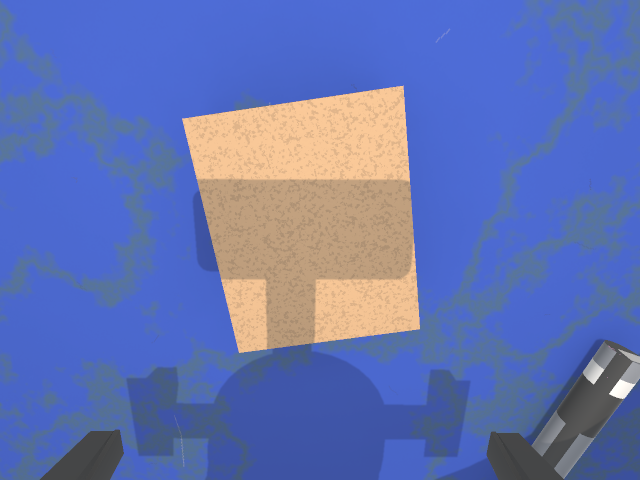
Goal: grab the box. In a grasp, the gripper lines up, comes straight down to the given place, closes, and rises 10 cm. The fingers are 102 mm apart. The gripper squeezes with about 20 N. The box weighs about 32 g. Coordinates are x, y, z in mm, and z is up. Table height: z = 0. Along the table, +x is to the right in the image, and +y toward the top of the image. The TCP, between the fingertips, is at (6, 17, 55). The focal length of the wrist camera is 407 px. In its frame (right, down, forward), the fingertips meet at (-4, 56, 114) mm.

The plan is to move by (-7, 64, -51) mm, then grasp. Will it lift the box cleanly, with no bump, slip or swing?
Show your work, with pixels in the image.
Open fingertips: (138, 176) and (435, 182)
Their height above the table: 4 mm
Way in: clear.
The fingers overlap it by 23 mm from their tips.
Width at the pads: 62 mm
Once gripped, the pads press on it about 10° from head-on.
Weight: about 32 g
Center of mass: (312, 220), 12 mm horizontally from the middle of where it's gripped
The pads can hold that.
Answer: Yes

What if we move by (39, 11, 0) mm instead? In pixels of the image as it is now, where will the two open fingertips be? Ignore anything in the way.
(260, 407) and (633, 409)

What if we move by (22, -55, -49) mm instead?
(243, 449) and (474, 450)

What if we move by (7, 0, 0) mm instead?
(149, 440) and (513, 442)

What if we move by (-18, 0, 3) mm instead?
(48, 450) and (425, 451)

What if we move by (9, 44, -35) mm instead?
(174, 246) and (489, 251)
